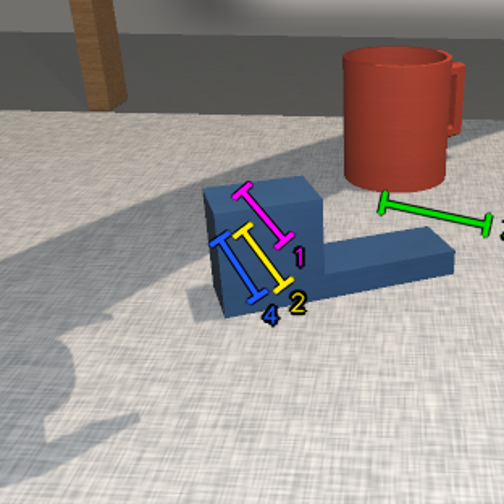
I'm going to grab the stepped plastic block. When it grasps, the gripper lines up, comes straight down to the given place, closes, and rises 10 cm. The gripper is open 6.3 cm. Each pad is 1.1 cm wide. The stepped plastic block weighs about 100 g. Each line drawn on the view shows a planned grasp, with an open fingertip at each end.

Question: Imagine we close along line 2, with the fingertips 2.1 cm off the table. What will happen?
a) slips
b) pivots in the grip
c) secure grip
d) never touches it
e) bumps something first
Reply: c
